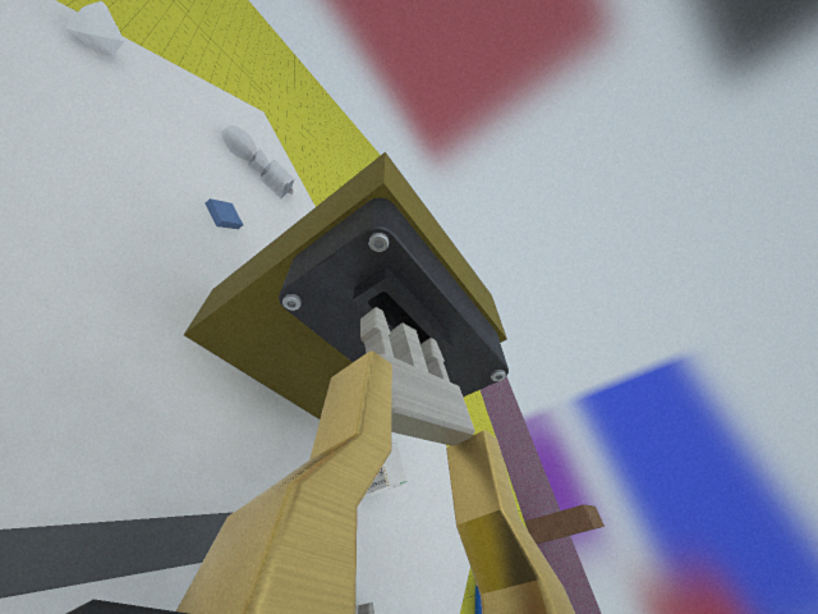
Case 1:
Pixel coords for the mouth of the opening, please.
(405, 326)
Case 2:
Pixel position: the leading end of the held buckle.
(400, 331)
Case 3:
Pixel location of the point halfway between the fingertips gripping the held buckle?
(422, 412)
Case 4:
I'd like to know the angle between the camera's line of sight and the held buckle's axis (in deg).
54°
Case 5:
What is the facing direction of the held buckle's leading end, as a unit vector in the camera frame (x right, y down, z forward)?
[-0.22, -0.74, 0.63]
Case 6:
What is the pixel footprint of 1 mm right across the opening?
2.7
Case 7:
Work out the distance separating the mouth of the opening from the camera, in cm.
13.2 cm
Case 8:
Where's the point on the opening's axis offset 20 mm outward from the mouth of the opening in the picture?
(407, 368)
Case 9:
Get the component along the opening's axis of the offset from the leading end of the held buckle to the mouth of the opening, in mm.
12 mm
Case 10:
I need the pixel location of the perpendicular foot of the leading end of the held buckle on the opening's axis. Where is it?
(406, 350)
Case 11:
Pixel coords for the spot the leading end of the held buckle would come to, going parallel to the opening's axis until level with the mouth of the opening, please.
(400, 307)
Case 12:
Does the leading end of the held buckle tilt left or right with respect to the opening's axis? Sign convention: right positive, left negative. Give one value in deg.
-11
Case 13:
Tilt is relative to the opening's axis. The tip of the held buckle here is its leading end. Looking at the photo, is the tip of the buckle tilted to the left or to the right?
To the left.
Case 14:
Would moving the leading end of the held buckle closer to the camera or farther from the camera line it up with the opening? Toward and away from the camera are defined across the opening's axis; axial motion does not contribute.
farther
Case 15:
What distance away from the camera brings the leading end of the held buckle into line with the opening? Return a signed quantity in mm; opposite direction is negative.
9
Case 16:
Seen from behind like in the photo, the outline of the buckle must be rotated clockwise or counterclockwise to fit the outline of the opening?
clockwise
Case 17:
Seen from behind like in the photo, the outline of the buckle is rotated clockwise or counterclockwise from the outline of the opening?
counterclockwise
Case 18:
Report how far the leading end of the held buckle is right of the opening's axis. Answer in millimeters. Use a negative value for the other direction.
-2
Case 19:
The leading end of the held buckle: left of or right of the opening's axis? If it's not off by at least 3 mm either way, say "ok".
ok
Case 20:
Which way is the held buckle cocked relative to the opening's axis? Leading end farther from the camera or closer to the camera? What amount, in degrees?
closer, 10°
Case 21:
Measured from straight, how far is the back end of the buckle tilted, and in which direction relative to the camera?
10°, away from the camera
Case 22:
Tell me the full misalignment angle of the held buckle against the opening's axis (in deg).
15°
